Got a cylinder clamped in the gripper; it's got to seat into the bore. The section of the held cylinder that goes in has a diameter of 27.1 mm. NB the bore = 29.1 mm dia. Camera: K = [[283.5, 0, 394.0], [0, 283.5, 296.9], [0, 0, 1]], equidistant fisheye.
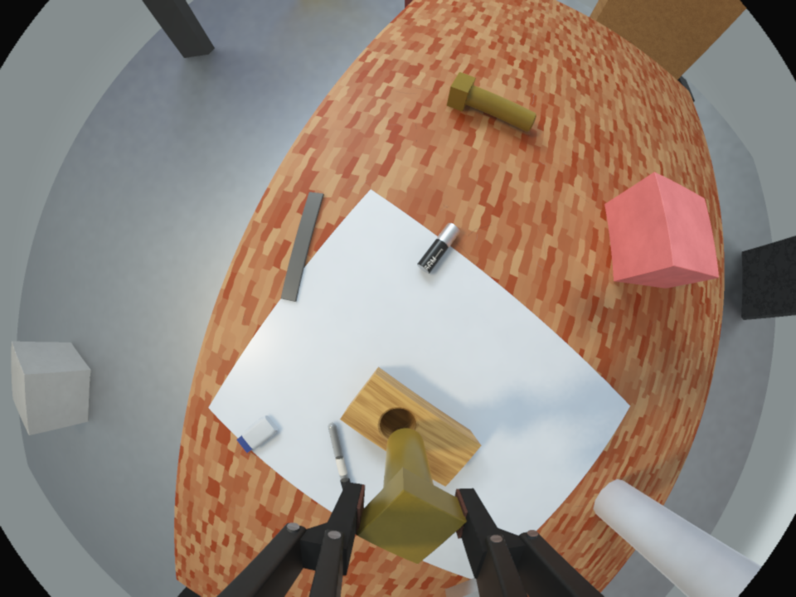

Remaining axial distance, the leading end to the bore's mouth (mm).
15.3 mm

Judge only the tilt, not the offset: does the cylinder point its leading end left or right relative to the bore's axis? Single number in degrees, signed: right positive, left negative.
0

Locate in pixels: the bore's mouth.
x=398, y=425

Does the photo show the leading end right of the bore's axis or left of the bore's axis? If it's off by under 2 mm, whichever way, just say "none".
right

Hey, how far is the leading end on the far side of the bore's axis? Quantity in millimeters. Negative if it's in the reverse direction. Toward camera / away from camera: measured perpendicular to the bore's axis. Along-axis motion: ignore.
+9.4

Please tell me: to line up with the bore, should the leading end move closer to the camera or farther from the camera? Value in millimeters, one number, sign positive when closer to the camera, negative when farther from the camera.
+9.4

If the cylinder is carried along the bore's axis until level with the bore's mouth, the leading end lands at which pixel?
x=404, y=436

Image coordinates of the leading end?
x=405, y=443

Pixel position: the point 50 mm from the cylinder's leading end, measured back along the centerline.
x=407, y=476

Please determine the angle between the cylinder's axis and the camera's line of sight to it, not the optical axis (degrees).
24 deg
